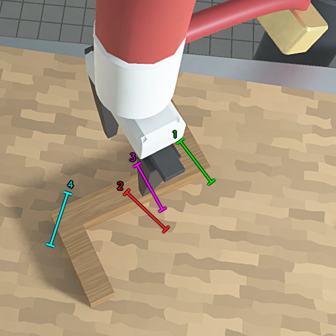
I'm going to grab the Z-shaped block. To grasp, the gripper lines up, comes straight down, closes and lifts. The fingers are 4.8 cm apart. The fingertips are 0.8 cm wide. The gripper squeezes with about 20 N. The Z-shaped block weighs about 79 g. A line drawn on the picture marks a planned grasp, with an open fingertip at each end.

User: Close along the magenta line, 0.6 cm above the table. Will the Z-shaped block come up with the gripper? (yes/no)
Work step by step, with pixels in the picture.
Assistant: Open fingertips: (137, 164) and (162, 209)
Way in: clear.
The fingers overlap it by 1.7 cm from their tips.
Width at the pads: 2.1 cm
Once gripped, the pads press on it head-on.
Weight: about 79 g
Center of mass: (131, 193), 1.9 cm horizontally from the middle of where it's gripped
The pads can hold that.
Answer: yes
